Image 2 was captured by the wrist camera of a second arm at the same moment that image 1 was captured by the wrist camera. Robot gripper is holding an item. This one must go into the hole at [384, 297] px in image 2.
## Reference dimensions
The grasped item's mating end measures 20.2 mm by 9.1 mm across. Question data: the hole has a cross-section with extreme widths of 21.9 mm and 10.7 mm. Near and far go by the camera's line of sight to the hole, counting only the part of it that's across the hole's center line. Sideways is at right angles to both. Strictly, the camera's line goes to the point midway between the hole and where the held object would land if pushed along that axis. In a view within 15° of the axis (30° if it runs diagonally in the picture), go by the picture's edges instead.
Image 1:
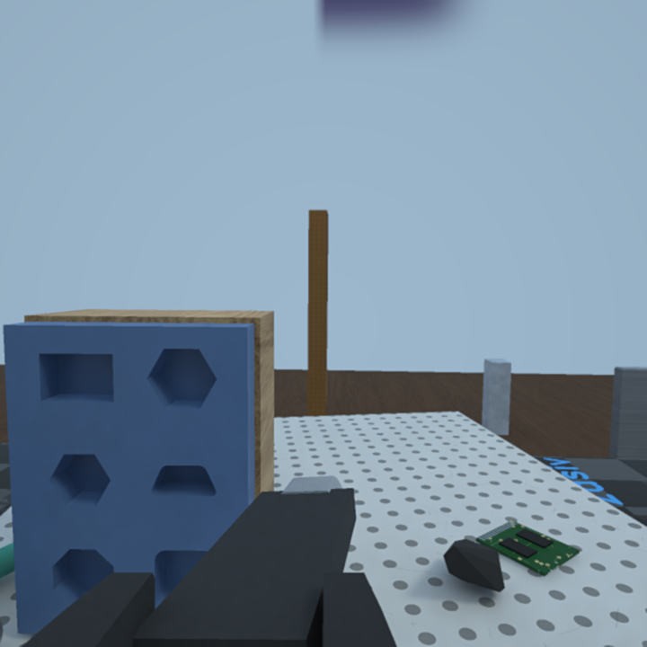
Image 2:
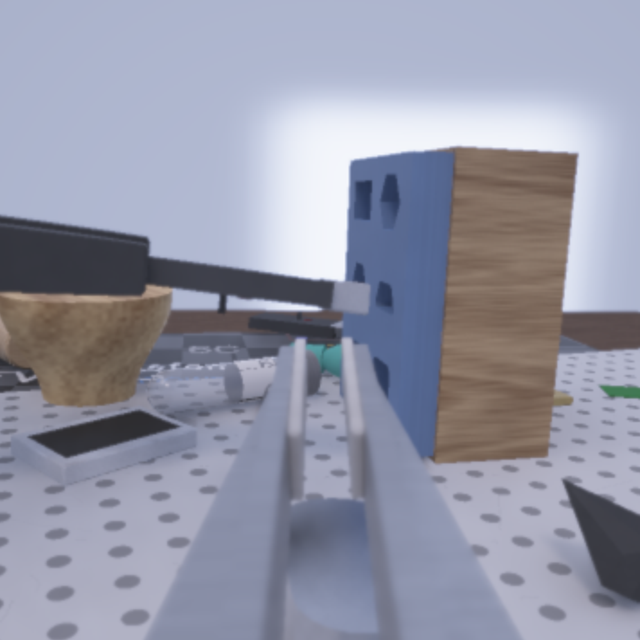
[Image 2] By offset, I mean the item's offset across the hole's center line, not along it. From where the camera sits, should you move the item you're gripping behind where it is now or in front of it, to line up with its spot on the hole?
Behind

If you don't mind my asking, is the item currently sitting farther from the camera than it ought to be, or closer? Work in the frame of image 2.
closer

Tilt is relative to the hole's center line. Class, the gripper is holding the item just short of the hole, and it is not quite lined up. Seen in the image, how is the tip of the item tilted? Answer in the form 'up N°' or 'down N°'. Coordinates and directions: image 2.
down 7°

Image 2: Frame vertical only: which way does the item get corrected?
Toward the top

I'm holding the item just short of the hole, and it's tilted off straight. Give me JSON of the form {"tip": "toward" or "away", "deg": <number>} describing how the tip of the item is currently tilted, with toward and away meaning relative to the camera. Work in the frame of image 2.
{"tip": "toward", "deg": 8}

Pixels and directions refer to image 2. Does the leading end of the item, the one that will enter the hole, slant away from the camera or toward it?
toward

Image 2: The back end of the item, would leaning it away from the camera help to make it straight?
No
